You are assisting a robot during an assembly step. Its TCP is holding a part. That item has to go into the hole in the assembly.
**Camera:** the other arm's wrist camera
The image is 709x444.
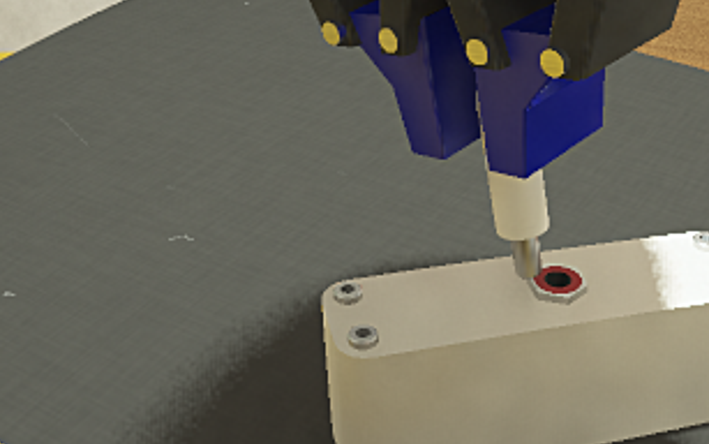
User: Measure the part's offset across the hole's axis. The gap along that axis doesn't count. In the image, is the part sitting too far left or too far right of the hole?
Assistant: Left

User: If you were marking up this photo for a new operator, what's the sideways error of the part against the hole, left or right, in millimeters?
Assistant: Left, 6 mm

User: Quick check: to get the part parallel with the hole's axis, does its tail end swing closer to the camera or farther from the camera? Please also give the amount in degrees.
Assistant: Closer, 2°

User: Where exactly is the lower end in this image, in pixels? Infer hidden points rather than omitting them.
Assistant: [529, 273]

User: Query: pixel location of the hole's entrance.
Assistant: [557, 279]

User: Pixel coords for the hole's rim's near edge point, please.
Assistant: [557, 287]

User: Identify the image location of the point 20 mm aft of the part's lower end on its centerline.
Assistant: [516, 186]

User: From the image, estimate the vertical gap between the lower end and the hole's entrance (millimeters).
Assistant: 2 mm

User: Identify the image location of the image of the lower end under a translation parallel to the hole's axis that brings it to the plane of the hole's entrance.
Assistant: [528, 280]

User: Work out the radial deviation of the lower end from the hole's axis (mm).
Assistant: 6 mm
